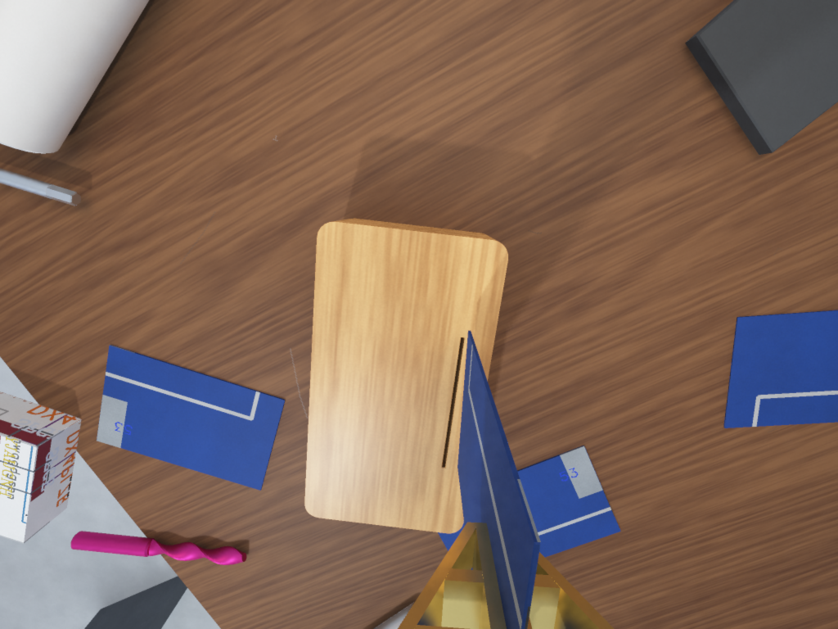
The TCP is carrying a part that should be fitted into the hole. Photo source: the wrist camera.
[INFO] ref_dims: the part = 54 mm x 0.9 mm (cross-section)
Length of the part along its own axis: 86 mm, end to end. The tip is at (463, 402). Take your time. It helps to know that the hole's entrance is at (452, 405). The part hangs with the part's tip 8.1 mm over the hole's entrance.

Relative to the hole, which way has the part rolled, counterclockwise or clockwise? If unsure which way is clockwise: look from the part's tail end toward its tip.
counterclockwise
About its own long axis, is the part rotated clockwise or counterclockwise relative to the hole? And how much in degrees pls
counterclockwise, 4.2°
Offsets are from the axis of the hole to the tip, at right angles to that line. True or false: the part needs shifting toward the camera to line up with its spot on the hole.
False
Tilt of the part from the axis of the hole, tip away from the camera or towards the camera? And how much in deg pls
towards, 1.9°
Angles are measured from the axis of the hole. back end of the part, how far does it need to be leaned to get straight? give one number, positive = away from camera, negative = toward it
-1.9°
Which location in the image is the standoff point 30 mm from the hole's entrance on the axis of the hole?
(457, 452)
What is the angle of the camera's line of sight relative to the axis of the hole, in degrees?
27.9°
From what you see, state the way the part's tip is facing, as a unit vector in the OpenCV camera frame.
[0.02, -0.29, 0.96]
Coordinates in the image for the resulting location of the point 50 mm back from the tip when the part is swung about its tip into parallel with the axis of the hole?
(478, 501)
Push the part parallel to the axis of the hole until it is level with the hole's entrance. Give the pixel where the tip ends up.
(462, 391)
